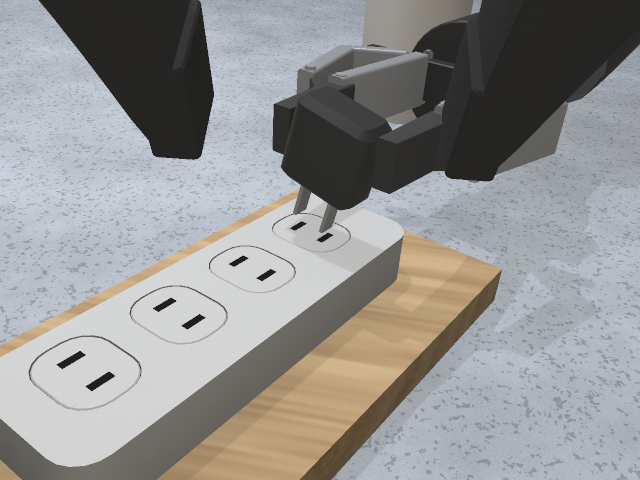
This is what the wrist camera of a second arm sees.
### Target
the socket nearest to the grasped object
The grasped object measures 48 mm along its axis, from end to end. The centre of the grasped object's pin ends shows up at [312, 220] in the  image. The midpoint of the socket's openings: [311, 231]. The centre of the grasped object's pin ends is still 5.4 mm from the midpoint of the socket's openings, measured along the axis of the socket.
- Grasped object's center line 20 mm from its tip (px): [325, 177]
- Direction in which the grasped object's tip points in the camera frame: [-0.25, 0.75, 0.61]
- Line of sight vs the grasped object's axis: 53.6 deg
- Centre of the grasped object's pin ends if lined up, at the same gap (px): [312, 219]
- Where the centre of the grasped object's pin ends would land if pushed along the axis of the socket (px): [311, 233]
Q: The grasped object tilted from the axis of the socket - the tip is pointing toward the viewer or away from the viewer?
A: Away
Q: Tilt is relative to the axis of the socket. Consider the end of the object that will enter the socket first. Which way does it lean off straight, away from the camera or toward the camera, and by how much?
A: Away from the camera, 7.7°
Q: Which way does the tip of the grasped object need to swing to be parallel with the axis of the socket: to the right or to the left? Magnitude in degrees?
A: 11.0 deg right
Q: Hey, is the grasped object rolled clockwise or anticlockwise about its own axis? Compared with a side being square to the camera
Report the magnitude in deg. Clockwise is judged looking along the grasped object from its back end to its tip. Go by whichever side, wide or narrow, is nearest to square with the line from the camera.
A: 28.1 deg clockwise
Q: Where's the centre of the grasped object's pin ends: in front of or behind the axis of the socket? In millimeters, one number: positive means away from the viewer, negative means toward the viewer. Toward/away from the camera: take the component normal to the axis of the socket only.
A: -1
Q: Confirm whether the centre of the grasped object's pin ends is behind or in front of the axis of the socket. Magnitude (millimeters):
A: 1 mm in front
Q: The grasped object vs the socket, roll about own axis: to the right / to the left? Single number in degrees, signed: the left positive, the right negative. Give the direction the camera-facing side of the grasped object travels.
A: 0.0
